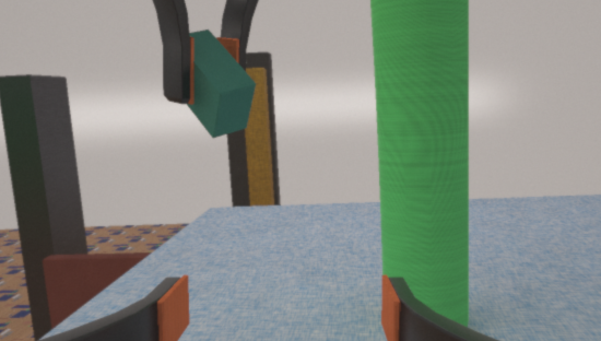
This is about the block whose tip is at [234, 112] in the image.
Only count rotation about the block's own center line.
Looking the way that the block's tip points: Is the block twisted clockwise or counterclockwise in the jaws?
Clockwise
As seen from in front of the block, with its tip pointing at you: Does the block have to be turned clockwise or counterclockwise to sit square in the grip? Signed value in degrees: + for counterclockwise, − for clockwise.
-15
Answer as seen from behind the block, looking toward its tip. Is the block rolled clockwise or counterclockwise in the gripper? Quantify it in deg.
Clockwise, 15 degrees
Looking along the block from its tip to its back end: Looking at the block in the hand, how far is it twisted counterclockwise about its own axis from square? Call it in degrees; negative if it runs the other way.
15
